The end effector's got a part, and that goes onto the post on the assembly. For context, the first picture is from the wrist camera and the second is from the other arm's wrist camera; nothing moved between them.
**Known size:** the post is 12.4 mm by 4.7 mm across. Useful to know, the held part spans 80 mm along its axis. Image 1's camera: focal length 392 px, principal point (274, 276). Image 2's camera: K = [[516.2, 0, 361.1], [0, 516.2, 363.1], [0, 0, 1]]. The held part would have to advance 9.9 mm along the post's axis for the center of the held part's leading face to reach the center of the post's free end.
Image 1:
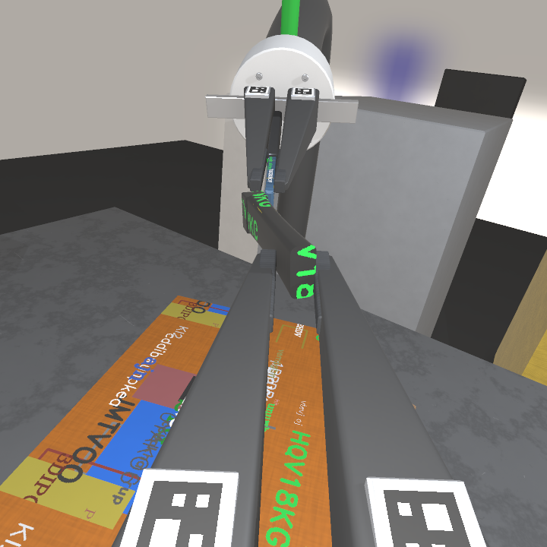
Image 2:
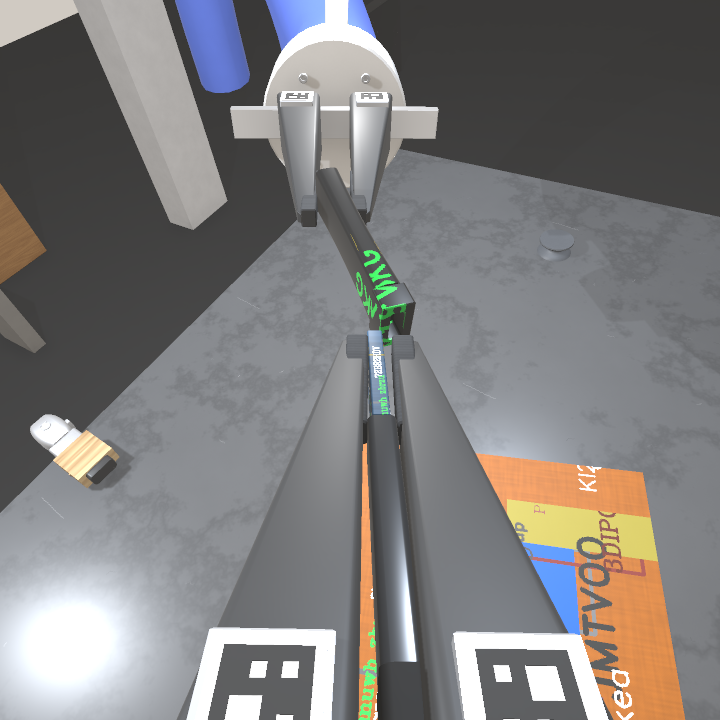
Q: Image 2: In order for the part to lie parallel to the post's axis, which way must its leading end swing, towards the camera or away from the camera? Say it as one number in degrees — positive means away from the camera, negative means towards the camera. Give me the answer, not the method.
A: -20
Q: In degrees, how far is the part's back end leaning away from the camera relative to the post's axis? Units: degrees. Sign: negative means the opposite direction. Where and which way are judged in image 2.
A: -20
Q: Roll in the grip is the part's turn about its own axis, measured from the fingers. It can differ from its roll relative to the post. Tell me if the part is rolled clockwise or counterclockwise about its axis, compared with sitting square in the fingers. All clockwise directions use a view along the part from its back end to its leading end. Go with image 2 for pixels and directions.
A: Counterclockwise
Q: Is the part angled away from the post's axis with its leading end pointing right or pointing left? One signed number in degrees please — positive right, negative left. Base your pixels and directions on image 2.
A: 16
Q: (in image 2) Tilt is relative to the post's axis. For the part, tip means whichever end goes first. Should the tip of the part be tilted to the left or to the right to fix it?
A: The tip should be tilted to the left.
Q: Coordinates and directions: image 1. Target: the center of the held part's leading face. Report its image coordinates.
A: (252, 209)
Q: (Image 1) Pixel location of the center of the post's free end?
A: (269, 201)
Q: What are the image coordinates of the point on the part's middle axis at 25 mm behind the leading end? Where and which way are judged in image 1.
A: (264, 224)
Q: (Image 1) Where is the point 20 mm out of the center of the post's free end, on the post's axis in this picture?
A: (266, 222)
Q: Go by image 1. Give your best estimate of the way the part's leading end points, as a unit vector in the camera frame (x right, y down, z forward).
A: [-0.27, -0.43, 0.86]
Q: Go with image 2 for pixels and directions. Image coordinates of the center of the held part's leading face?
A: (396, 326)
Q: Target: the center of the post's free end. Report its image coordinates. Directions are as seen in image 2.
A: (373, 345)
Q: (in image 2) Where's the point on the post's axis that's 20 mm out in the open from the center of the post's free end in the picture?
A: (371, 313)
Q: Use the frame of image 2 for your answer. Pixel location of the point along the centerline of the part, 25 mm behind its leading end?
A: (371, 276)
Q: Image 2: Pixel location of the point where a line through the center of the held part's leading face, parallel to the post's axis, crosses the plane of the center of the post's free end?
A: (399, 342)
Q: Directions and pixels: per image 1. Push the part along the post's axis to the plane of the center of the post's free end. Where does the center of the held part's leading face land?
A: (254, 199)
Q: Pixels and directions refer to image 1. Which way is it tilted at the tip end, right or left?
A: left
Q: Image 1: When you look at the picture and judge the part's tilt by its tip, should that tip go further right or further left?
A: The tip should go further right.
